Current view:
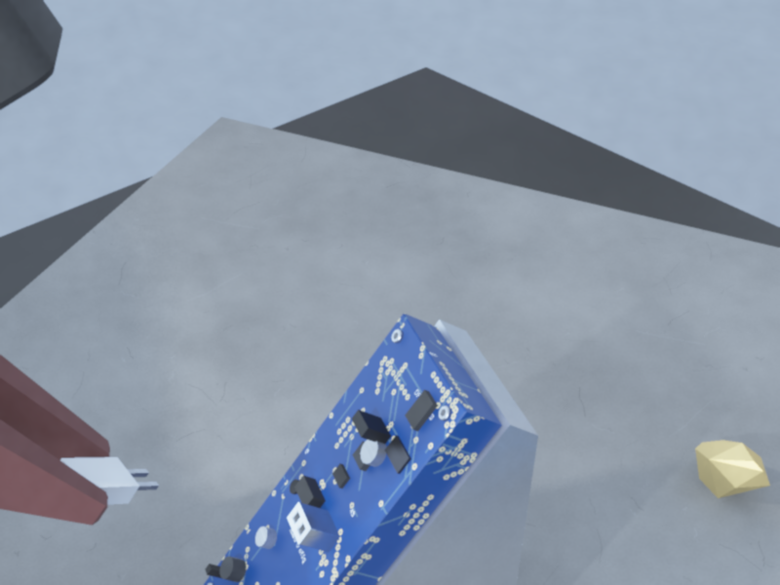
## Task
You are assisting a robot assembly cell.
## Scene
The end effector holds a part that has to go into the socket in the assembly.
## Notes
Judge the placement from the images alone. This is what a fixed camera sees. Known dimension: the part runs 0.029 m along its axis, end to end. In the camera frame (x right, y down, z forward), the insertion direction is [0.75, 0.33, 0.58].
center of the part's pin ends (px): (151,479)
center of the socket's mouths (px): (298,523)
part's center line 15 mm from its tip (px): (109,480)
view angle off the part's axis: 45°
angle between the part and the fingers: 36°
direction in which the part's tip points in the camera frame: [0.58, 0.09, 0.81]
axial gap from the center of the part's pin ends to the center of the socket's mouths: 49.9 mm
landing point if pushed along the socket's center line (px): (298,521)
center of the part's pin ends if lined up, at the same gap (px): (151,481)
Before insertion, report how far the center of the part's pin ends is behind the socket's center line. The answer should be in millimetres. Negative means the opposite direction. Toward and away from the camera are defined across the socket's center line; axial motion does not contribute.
0.5
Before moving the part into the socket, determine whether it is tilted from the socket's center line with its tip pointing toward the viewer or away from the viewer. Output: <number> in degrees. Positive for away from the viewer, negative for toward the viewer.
18
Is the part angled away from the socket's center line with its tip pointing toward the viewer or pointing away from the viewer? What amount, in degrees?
18° away
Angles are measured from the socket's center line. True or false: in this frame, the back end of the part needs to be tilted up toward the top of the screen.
True
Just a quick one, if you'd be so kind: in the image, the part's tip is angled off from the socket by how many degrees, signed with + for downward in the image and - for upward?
-13°
